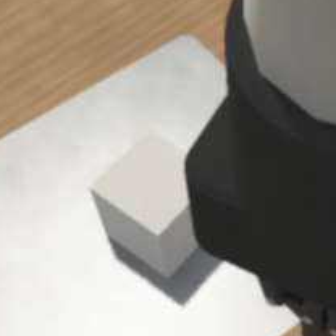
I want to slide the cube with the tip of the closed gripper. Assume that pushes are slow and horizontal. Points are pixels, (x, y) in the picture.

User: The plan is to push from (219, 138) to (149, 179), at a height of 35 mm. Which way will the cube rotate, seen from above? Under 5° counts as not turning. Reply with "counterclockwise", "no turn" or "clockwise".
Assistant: counterclockwise
